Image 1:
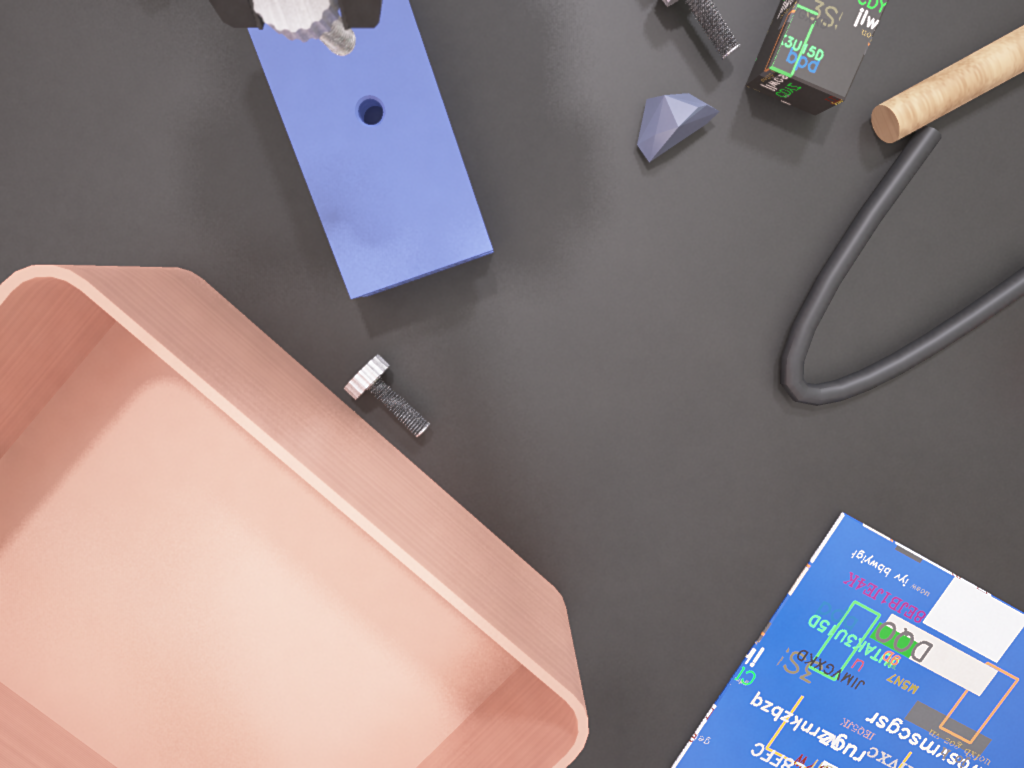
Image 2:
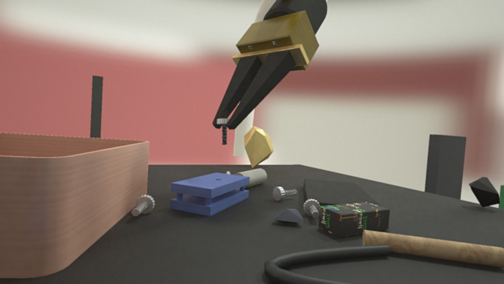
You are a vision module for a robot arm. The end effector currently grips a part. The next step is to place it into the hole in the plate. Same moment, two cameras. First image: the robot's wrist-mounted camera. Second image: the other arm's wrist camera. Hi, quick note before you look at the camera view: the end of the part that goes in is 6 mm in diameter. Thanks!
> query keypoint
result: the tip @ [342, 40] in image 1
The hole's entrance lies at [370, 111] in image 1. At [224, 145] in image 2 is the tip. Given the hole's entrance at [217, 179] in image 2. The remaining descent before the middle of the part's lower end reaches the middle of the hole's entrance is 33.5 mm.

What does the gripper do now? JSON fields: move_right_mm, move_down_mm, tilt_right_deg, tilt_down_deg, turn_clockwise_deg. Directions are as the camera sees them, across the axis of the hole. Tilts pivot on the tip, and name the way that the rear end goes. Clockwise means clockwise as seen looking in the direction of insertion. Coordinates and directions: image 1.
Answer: {"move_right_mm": -1.3, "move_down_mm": 5.4, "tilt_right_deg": 5, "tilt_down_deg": 0, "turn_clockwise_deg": 0}
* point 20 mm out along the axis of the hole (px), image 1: [352, 88]
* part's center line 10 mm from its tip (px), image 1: [324, 21]
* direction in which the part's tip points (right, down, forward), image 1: [0.07, -0.17, 0.98]
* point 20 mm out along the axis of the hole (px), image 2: [218, 158]
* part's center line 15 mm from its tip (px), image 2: [224, 129]
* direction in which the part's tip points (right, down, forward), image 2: [0.00, 1.00, -0.01]
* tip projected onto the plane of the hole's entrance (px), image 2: [222, 179]
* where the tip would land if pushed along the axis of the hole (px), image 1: [374, 88]
